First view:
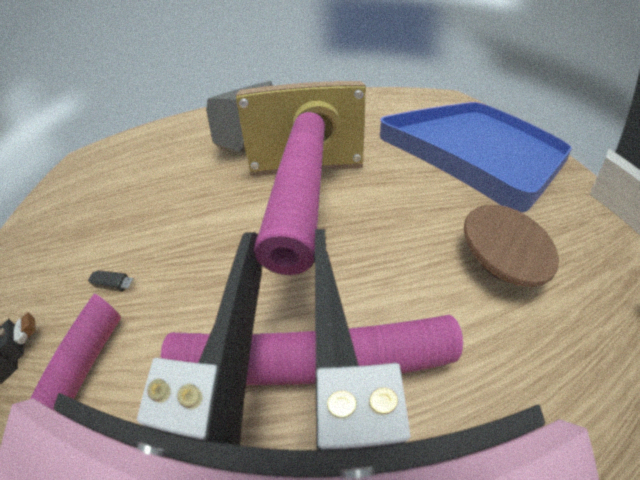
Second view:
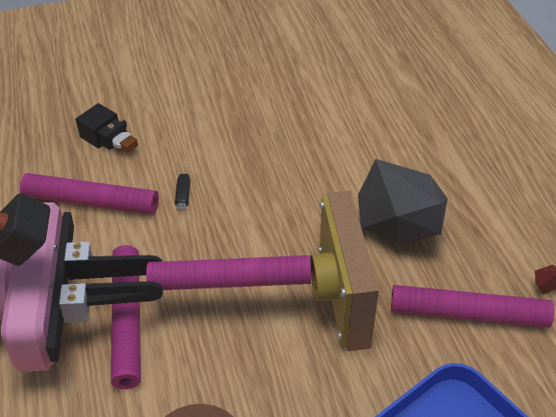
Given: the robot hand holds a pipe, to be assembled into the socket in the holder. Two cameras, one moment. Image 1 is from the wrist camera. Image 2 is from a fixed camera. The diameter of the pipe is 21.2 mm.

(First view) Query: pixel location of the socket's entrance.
(317, 129)
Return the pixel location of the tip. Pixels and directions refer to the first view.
(309, 126)
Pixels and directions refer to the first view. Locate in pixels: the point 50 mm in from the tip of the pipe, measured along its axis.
(302, 159)
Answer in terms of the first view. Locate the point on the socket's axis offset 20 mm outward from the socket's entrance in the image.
(319, 140)
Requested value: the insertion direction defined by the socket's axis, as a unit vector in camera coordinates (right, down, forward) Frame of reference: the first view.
[-0.07, -0.68, 0.73]
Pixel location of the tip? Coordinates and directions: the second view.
(310, 269)
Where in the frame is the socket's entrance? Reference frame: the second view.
(313, 278)
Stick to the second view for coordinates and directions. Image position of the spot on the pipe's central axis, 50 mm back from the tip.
(242, 272)
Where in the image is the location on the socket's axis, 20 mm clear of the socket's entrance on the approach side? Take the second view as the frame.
(286, 281)
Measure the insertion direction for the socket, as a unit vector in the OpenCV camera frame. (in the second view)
[0.99, -0.11, 0.09]
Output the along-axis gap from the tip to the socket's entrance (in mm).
1.8 mm
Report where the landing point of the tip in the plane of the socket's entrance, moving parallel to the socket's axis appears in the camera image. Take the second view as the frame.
(312, 269)
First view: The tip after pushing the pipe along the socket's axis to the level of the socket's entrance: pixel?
(309, 125)
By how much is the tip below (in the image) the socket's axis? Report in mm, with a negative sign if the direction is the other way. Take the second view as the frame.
-6.7
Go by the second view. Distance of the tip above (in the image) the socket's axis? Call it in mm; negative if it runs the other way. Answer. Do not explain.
6.7
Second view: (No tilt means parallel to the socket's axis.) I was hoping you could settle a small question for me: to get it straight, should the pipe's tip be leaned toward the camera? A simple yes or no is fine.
No
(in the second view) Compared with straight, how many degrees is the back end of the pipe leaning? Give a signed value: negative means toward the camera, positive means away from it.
+5°
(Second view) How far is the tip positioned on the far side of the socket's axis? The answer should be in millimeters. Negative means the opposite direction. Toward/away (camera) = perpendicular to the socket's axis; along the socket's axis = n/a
1.0
